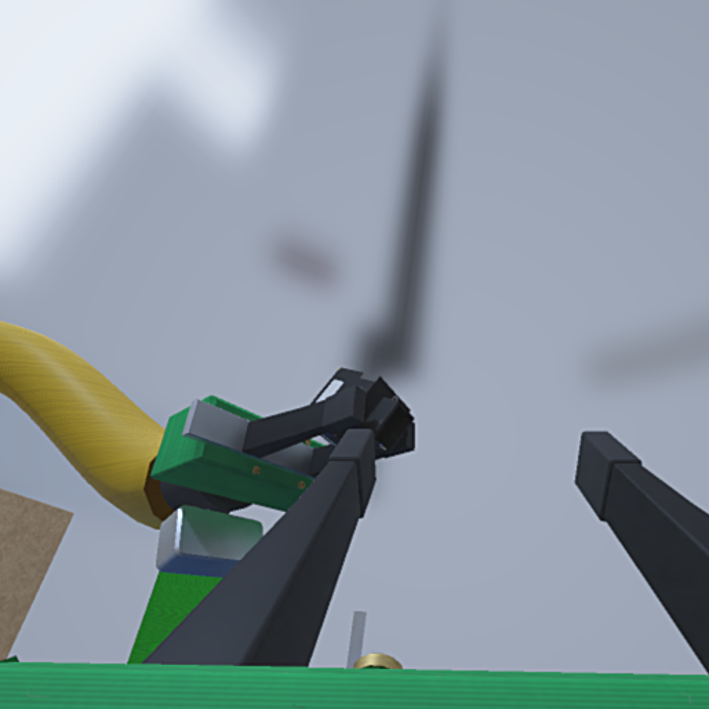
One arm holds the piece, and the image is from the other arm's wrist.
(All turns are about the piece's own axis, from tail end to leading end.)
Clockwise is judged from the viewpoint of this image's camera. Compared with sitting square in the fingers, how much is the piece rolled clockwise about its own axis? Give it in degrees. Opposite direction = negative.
13
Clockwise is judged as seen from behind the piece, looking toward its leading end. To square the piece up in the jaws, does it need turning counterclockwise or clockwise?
Clockwise
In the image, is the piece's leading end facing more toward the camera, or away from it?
Toward
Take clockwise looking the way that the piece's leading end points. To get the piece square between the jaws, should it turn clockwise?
Yes
